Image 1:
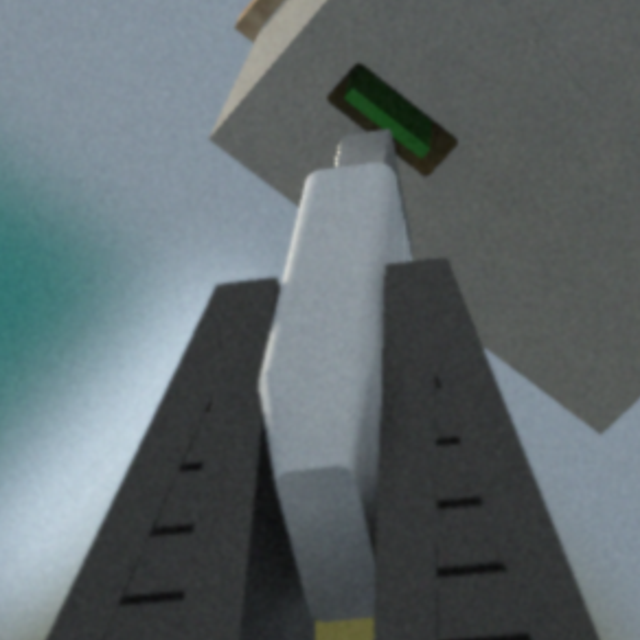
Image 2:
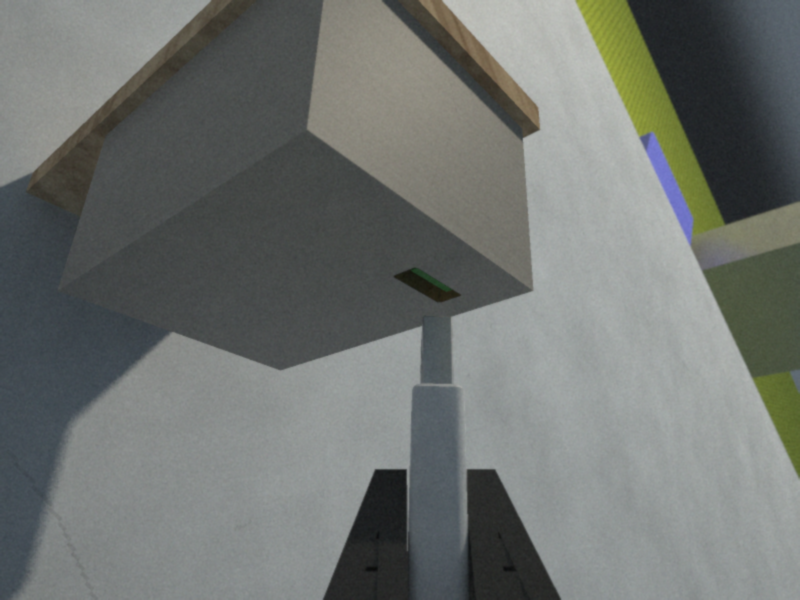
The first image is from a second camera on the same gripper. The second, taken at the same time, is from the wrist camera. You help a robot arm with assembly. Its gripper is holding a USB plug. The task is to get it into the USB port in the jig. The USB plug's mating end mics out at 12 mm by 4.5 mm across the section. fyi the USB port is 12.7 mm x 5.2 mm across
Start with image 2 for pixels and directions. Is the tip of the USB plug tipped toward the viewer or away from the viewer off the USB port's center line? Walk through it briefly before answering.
Tip at (435, 333)
30 mm back along its center line: (435, 533)
If it were straight, that would be at (434, 534)
The difference has a component of 1.5 px toward the viewer
At about 0.83 px/mm, that's 1.5 / 0.83 = 1.8 mm
Its rear end leans asin(1.8 / 30) = 3° that way, so its tip points away from the viewer
So: away
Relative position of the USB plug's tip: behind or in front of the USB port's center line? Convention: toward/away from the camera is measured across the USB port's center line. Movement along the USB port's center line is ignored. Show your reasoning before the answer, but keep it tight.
Image 2: tip at (435, 333), USB port at (427, 286)
Image 1: tip at (377, 191), USB port at (392, 120)
Let g be the gap along the axis, d the offset away from image 2's camera, and s the offset to the right in image 2
s ≈ 1.4 mm
In image 2 it looks 7.5 mm out along the axis: 0.89 g + 0.47 d = 7.5
In image 1 it looks 6.5 mm out along the axis: 0.38 g - 0.87 d + 0.32 s = 6.5
Solving: g = 9.8 mm, d = -2.7 mm
So: in front
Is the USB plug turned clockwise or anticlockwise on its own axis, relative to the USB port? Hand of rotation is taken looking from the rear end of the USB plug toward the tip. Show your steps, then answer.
Across its tip, its midline runs from (421, 332) to (450, 333)
Matched to the USB port, that would run from (424, 337) to (447, 329)
So it's rolled about 41° clockwise
So: clockwise
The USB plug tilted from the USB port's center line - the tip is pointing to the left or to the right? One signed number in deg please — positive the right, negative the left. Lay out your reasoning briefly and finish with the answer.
Tip at (435, 333)
30 mm back along its center line: (435, 533)
If it were straight, that would be at (434, 534)
The difference has a component of 1.2 px to the right
At about 7.39 px/mm, that's 1.2 / 7.39 = 0.2 mm
Its rear end leans asin(0.2 / 30) = 0° that way
So: 0
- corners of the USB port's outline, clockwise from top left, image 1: (358, 60), (461, 141), (426, 178), (324, 99)
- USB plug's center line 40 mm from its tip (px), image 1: (338, 493)
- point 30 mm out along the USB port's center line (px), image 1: (369, 269)
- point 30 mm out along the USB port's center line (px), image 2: (425, 465)
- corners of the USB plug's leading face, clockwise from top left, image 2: (422, 314), (452, 315), (447, 350), (420, 349)
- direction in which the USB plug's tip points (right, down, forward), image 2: [0.03, -0.87, 0.50]
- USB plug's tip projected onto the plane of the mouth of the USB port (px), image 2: (436, 278)
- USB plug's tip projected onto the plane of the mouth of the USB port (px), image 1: (384, 148)
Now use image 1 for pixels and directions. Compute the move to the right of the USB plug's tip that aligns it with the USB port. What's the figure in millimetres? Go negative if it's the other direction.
0.4
